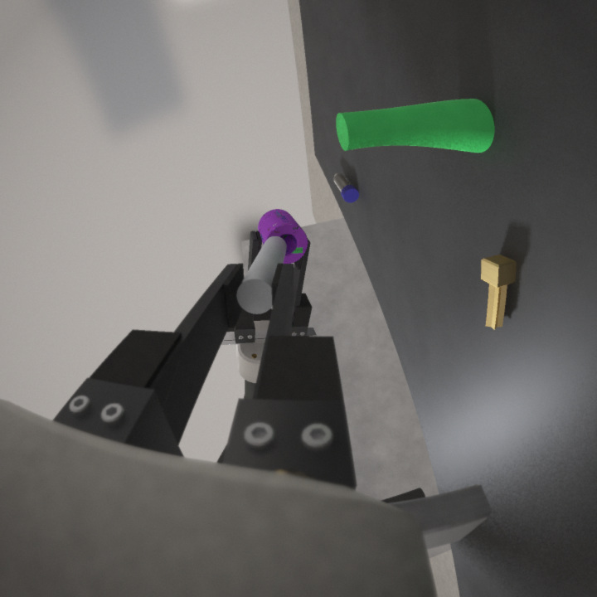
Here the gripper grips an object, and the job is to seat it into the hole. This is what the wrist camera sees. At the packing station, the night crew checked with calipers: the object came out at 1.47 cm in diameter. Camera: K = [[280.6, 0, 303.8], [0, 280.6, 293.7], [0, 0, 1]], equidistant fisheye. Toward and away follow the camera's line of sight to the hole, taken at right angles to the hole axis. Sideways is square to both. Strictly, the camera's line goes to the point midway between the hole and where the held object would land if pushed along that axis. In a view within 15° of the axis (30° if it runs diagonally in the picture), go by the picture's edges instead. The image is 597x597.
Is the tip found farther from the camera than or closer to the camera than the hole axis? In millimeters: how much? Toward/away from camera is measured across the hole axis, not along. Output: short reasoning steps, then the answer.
Tip at [275, 247], hole at [286, 244]
Gap along the axis ≈ 5.0 mm
Pushed straight in, it lands at [273, 244]
Its miss has a component of 6.4 px closer to the camera
Scale that way ≈ 1.35 px/mm
Offset = 6.4 / 1.35 = 4.7 mm
So: closer, 4.7 mm
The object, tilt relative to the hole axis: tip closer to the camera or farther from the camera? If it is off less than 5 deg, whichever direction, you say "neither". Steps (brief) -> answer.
Tip at [275, 247]
50 mm back along its center line: [265, 272]
If it were straight, that would be at [293, 285]
The difference has a component of 22.3 px closer to the camera
At about 1.76 px/mm, that's 22.3 / 1.76 = 12.7 mm
Its tail end leans asin(12.7 / 50) = 15° that way, so its tip points farther from the camera
So: farther
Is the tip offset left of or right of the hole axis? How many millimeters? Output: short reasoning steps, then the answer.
Tip at [275, 247], hole at [286, 244]
Gap along the axis ≈ 5.0 mm
Pushed straight in, it lands at [273, 244]
Its miss has a component of 11.1 px left
Scale that way ≈ 1.5 px/mm
Offset = 11.1 / 1.5 = 7.4 mm
So: left, 7.4 mm
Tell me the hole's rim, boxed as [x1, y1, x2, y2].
[275, 234, 297, 255]
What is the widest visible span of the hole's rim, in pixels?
22 px
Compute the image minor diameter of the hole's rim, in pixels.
20 px
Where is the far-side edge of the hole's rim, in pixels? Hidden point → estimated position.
[291, 253]
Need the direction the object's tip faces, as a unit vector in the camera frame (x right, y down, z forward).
[0.00, -0.40, 0.92]
